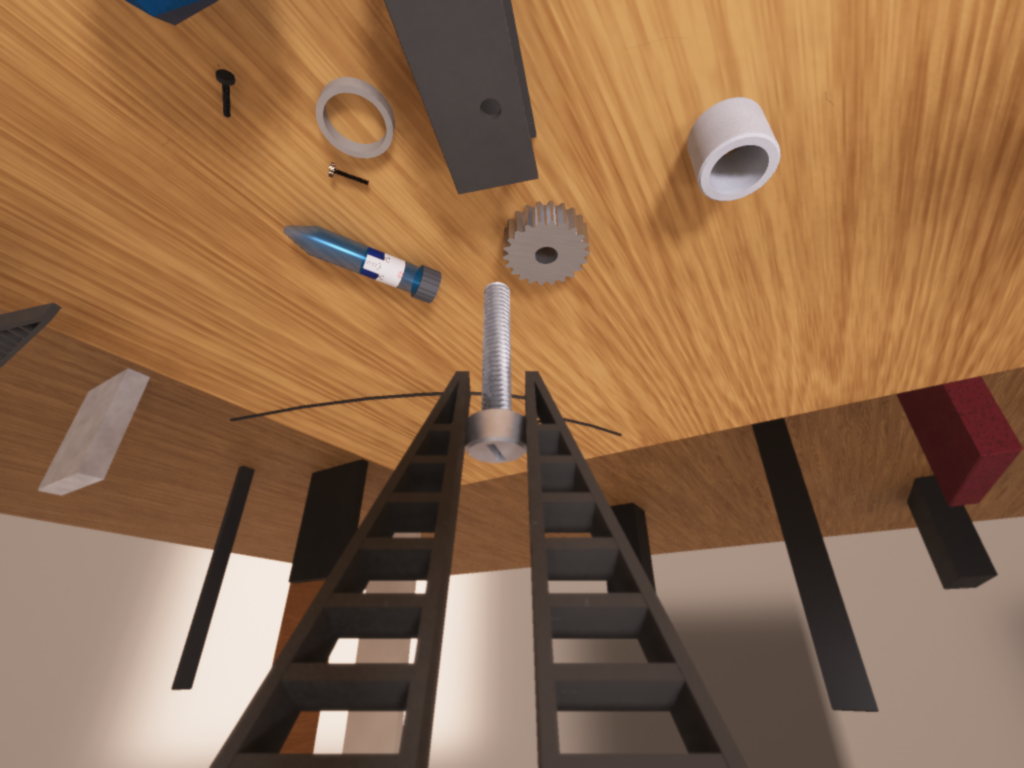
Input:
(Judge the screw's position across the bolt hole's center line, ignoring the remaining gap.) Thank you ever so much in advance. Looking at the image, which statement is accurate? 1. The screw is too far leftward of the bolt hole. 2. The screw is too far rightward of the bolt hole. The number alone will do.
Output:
2
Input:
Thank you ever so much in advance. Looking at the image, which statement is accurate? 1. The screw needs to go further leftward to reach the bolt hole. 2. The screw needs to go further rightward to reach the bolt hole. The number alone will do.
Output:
1
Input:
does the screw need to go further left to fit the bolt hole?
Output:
yes
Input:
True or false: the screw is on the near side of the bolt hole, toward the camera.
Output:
False
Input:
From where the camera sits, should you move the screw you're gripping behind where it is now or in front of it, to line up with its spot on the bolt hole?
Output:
In front
